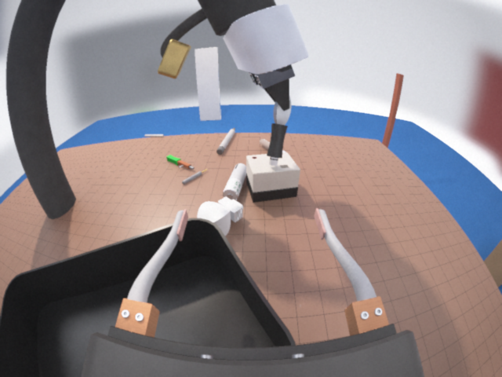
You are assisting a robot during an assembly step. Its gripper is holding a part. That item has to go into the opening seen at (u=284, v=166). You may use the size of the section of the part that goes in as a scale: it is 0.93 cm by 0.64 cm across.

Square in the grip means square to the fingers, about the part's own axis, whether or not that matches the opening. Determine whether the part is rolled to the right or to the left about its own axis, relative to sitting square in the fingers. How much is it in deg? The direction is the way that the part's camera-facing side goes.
Hard to tell from this view: somewhere between 39° left and 25° right. I'd look again from closer, or from another side.

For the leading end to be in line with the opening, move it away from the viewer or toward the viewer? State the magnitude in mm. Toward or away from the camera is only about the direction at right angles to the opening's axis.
Can't tell exactly from this view: probably between 2 mm away and 14 mm away. I'd look again from closer, or from another side.

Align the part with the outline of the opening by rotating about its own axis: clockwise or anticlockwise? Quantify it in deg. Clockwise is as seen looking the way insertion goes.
Unclear from this view: somewhere between 48° clockwise and 16° anticlockwise. A closer look or another angle would help.

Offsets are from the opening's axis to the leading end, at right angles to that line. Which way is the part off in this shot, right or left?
It's off to the left.

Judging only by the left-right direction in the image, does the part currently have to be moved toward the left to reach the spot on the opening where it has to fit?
No

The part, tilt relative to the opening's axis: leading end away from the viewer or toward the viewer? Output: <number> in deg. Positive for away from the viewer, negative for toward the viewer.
-20

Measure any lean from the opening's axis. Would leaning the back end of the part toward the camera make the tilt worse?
No

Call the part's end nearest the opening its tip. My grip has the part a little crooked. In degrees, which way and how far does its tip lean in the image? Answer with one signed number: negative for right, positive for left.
6°

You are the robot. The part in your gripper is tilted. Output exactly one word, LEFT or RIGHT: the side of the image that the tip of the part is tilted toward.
LEFT
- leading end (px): (272, 165)
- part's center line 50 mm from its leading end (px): (279, 126)
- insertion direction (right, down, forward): [0.01, 0.81, 0.58]
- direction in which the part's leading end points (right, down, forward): [-0.15, 0.95, 0.28]
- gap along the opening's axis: 3 mm
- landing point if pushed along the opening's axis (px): (272, 167)
